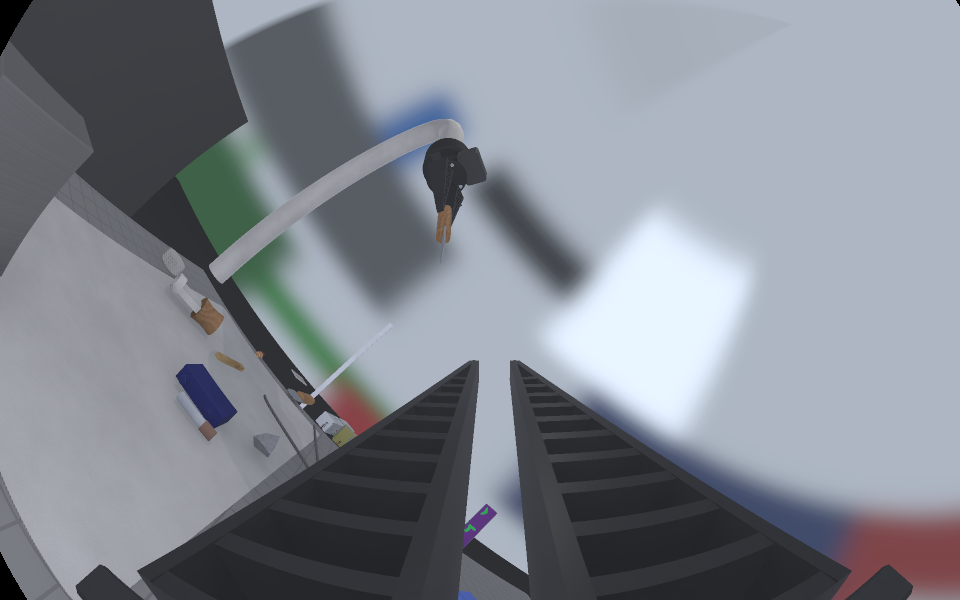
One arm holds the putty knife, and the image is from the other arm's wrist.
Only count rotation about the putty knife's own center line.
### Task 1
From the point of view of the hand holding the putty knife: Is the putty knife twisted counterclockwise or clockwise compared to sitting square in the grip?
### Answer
counterclockwise
